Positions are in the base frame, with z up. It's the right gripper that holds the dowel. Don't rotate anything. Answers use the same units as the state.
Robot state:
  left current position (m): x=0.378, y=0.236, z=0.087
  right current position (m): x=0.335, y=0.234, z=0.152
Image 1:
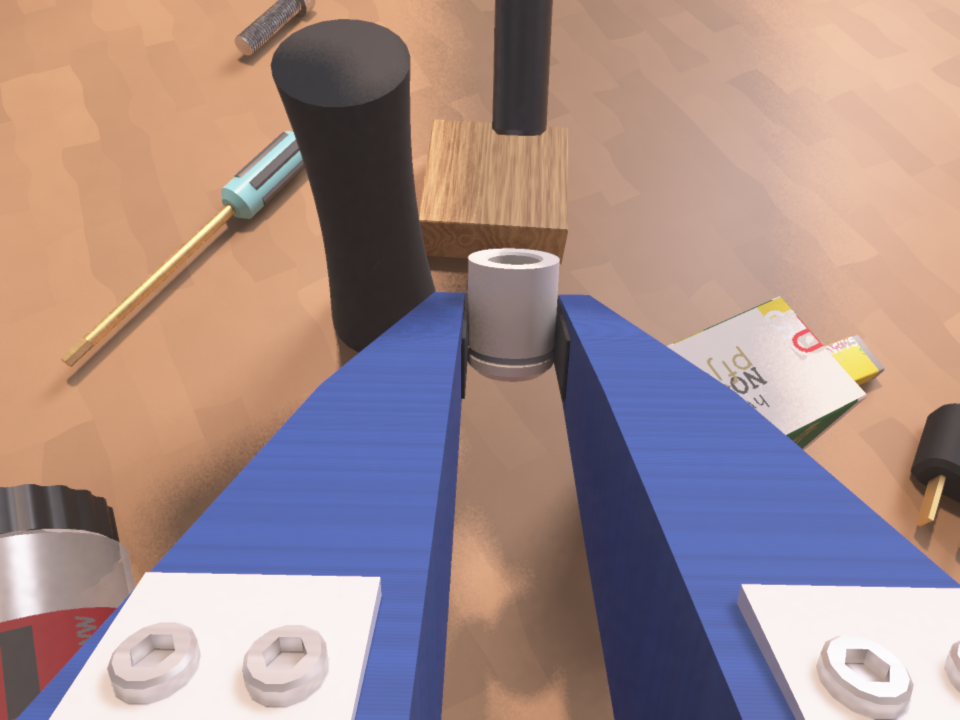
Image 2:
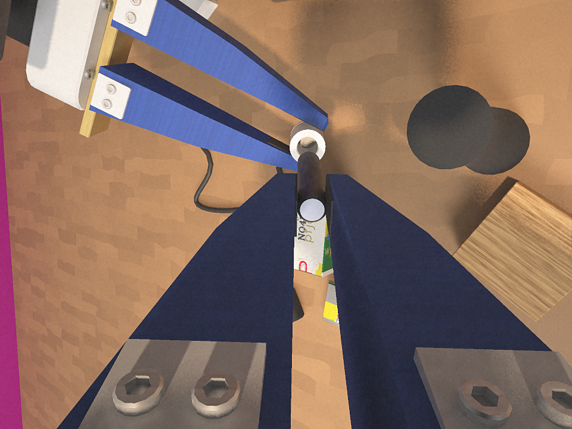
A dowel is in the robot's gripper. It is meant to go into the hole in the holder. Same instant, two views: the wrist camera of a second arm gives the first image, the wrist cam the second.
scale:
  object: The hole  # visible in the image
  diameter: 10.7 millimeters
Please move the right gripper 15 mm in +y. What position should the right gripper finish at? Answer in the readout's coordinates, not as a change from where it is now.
x=0.335, y=0.249, z=0.152
